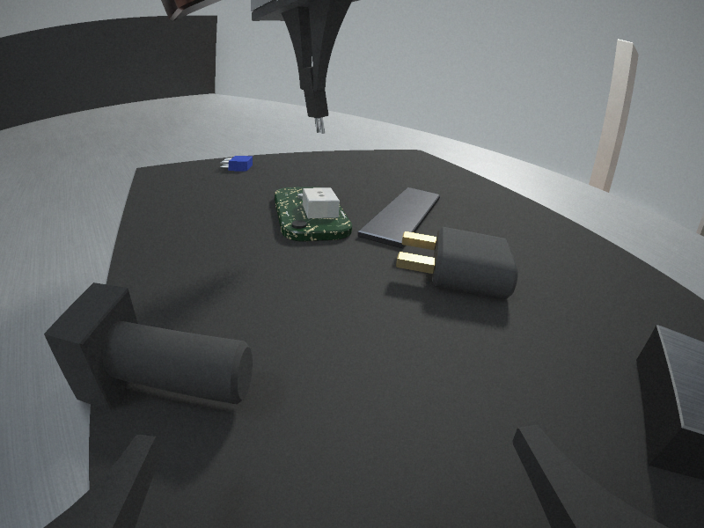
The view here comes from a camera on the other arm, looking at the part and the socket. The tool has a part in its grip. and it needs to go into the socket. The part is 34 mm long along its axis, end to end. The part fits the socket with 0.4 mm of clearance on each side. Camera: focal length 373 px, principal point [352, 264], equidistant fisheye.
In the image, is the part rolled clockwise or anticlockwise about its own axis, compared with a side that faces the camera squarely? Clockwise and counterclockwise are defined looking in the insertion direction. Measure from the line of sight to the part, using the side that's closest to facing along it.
Anticlockwise
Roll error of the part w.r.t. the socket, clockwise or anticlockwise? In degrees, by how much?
Hard to tell from this view: probably between 11.0° clockwise and 22.0° anticlockwise. I'd look again from closer, or from another side.
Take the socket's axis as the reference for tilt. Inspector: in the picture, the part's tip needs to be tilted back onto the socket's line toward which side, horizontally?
Left
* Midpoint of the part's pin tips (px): [320, 132]
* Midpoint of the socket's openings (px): [320, 193]
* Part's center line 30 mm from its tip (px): [311, 74]
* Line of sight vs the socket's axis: 71.2°
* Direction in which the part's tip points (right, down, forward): [0.12, 0.84, 0.53]
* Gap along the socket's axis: 0.0334 m
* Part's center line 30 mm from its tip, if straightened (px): [324, 73]
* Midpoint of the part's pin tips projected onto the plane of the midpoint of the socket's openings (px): [317, 195]
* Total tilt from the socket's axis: 12.1°
